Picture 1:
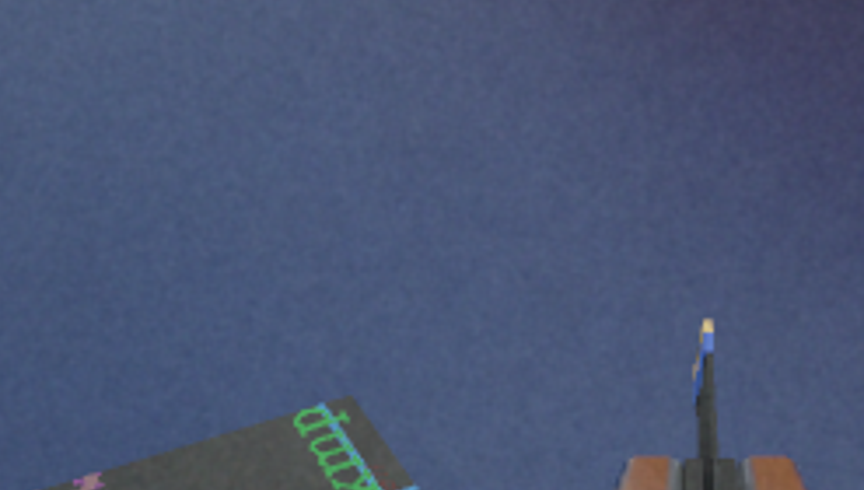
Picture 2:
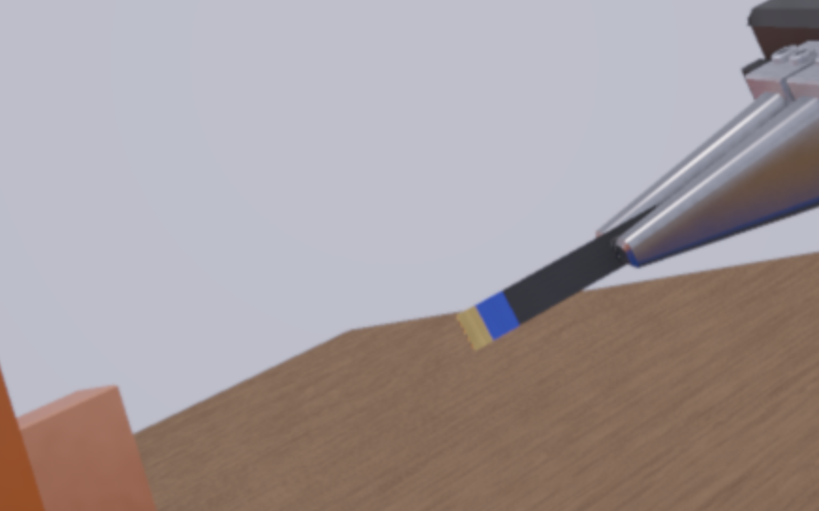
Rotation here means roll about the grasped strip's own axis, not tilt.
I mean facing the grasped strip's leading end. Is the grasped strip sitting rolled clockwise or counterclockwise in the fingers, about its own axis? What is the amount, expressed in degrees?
10° counterclockwise
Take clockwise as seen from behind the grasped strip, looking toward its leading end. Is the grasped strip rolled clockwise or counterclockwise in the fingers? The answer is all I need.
Clockwise
